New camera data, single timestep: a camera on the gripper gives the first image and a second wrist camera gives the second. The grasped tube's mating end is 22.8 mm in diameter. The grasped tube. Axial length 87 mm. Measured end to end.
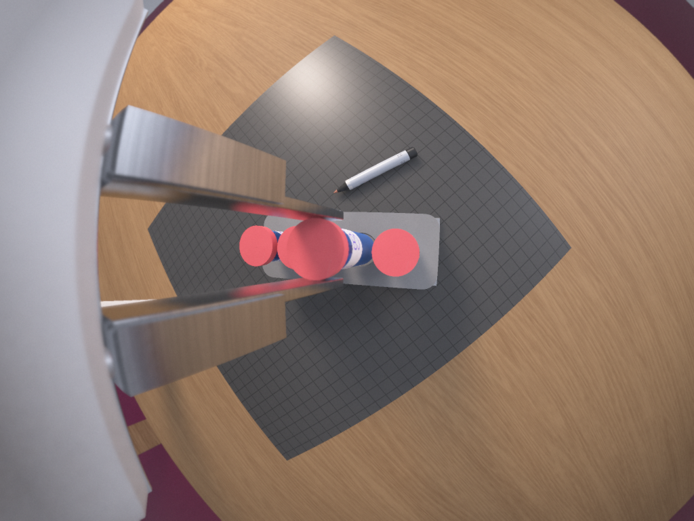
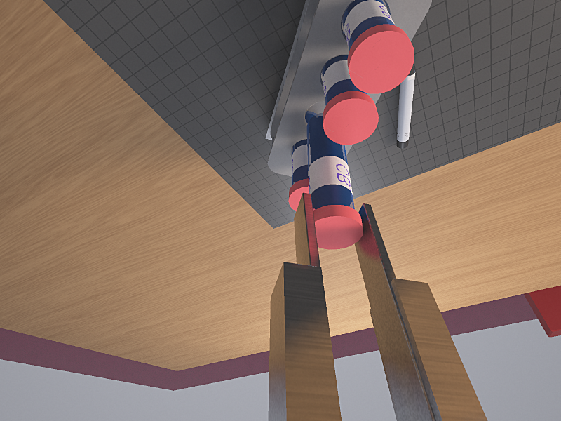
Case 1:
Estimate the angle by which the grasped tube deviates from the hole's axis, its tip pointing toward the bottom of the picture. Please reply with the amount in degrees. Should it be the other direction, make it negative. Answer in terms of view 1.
0
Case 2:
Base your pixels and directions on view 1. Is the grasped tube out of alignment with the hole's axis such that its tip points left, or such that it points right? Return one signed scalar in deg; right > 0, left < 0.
0
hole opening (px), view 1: (361, 249)
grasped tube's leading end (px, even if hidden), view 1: (359, 249)
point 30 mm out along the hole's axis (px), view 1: (351, 249)
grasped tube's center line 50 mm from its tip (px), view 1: (339, 249)
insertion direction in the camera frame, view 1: [0.27, -0.04, 0.96]
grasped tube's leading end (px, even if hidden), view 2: (323, 126)
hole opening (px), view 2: (322, 118)
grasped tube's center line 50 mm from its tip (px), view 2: (329, 180)
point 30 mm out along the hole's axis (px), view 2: (325, 146)
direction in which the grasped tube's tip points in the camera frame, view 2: [0.03, -0.76, 0.65]
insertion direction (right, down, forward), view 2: [0.03, -0.76, 0.65]
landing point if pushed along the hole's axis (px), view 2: (323, 119)
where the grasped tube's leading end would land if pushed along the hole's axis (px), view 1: (362, 249)
